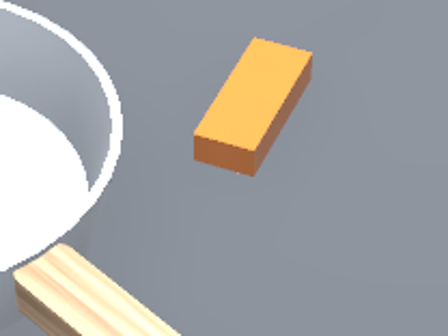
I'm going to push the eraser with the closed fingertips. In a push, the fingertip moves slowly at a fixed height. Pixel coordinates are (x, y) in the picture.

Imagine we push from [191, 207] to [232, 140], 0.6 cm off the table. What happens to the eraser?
It slides along with almost no turn.
